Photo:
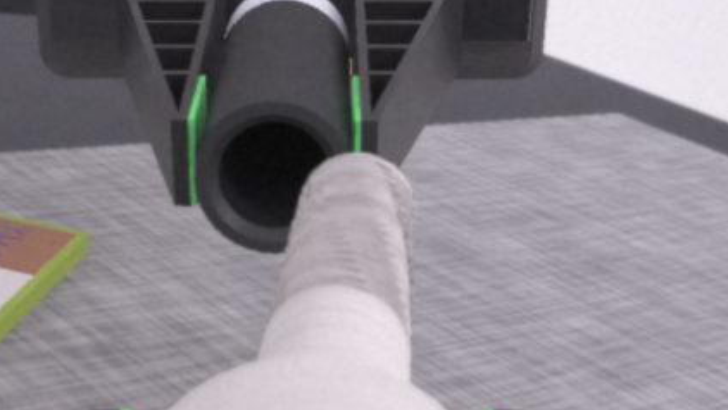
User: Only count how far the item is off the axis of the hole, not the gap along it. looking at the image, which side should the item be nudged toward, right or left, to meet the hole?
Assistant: left
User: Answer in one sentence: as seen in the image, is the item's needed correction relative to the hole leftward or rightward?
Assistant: Its needed correction is leftward.
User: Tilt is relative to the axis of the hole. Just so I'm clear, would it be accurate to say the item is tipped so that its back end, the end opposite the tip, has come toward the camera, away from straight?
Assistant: Yes
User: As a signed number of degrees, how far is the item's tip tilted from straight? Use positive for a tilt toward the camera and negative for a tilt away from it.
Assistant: -4.0°
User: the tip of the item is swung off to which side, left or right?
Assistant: right
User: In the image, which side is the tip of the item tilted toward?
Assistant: Right
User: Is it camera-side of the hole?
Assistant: Yes.
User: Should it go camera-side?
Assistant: No.
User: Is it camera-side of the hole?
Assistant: Yes.
